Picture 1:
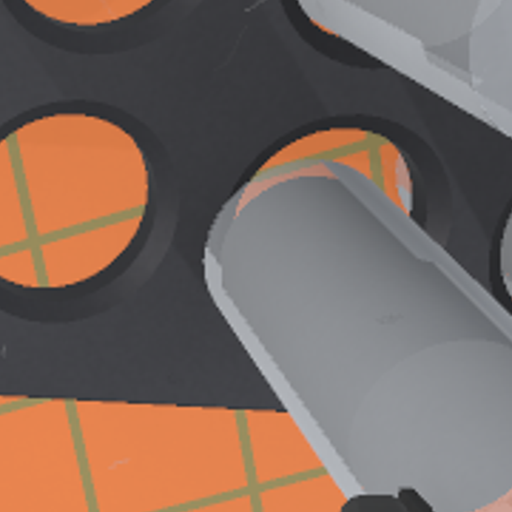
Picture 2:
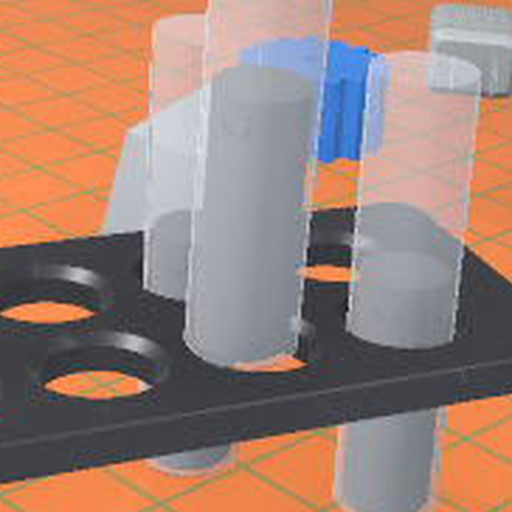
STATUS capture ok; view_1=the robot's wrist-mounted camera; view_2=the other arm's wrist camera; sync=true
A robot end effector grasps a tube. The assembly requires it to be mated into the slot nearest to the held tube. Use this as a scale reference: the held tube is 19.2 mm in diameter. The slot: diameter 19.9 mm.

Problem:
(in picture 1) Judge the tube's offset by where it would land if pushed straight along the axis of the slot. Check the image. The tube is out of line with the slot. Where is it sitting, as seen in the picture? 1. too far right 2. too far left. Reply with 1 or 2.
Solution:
2
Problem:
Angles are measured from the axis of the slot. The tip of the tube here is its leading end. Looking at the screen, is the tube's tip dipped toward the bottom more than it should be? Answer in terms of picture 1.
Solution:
No
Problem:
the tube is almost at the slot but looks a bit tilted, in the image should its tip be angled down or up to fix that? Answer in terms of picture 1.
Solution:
its tip should be angled down.
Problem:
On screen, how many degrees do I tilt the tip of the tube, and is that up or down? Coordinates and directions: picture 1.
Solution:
3°, down
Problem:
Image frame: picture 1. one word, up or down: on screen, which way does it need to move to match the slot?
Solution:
up
